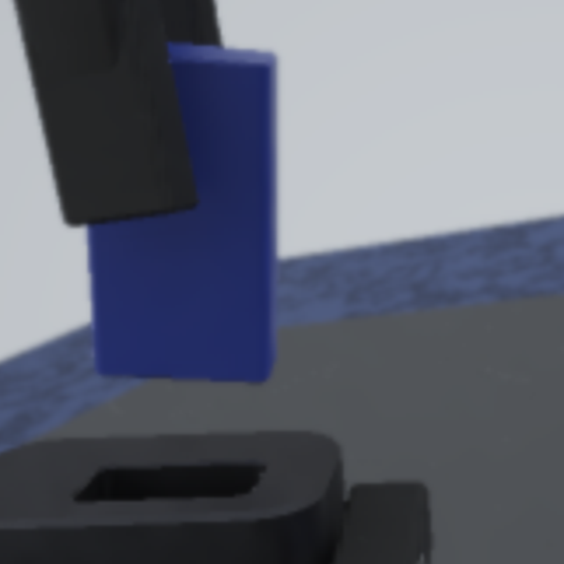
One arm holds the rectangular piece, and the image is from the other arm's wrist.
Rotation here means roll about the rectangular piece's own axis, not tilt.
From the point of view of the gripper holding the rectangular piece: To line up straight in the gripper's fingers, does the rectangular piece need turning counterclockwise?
no
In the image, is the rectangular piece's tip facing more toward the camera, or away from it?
away
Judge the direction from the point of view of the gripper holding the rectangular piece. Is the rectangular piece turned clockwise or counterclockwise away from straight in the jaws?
counterclockwise
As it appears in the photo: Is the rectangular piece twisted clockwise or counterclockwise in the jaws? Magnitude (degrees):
5.4 degrees counterclockwise
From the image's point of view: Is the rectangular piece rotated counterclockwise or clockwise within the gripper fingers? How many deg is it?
5.4 degrees counterclockwise
